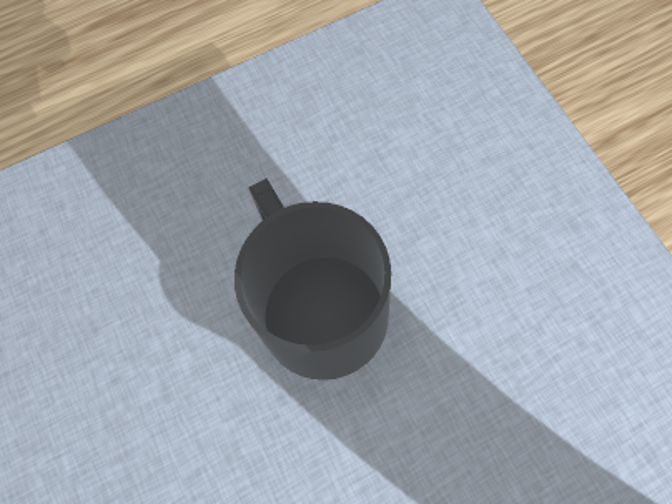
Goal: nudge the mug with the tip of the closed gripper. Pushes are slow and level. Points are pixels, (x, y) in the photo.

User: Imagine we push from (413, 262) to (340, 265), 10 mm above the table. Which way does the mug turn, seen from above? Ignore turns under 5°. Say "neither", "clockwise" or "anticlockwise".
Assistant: anticlockwise

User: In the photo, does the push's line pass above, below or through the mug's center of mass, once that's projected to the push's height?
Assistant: Above it
